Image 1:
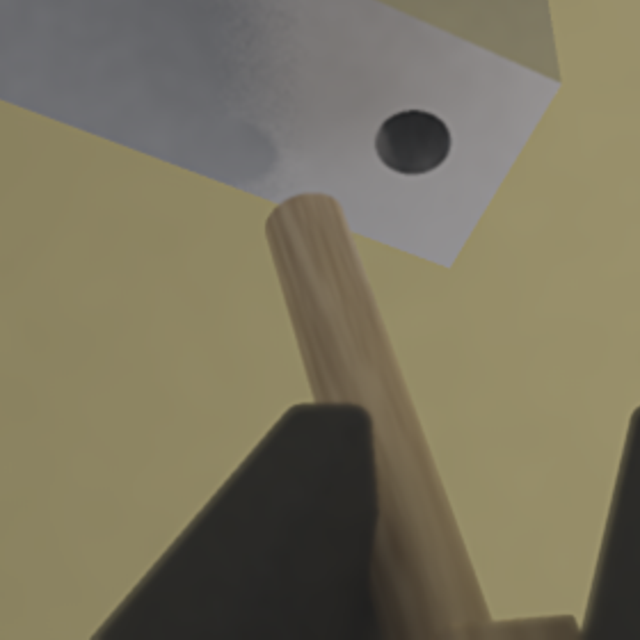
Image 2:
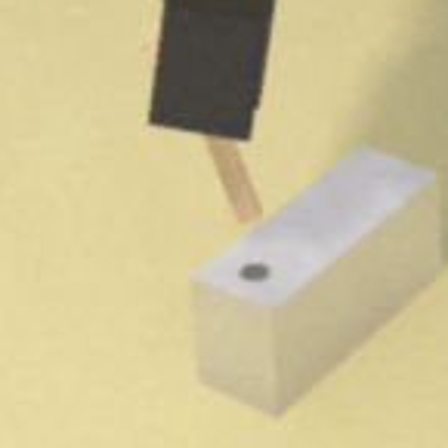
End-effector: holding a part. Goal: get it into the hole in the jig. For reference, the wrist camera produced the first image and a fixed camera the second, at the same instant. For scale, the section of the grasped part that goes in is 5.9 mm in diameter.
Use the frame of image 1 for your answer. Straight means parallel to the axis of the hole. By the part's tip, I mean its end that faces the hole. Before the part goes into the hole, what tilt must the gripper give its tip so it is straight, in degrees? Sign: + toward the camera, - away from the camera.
-8°

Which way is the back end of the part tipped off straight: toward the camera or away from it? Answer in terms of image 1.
The back end is tipped away from the camera.

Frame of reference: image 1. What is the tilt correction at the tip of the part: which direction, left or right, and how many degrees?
Right, 17°

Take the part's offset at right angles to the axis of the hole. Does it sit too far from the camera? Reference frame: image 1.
Yes.

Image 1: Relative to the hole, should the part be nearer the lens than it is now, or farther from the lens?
Nearer

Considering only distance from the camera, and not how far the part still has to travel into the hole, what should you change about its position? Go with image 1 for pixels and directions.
Move it closer to the camera

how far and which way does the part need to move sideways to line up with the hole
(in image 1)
7.6 mm right

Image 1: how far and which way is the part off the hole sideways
7.6 mm left

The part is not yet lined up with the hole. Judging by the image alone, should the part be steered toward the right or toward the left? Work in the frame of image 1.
Toward the right
